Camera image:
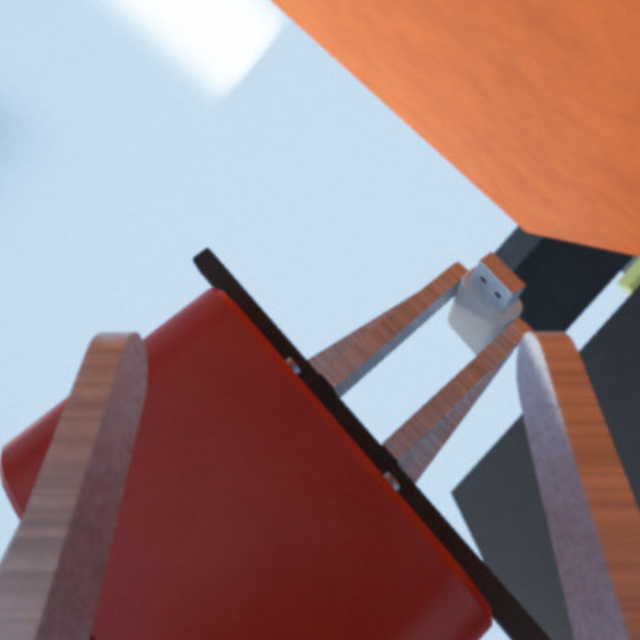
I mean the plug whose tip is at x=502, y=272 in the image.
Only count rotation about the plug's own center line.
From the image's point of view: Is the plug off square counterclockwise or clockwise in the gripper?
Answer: clockwise
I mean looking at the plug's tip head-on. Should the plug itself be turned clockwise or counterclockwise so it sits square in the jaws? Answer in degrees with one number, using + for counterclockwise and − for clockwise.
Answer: 5
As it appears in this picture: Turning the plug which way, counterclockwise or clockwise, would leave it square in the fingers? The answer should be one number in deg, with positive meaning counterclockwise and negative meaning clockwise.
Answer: 5
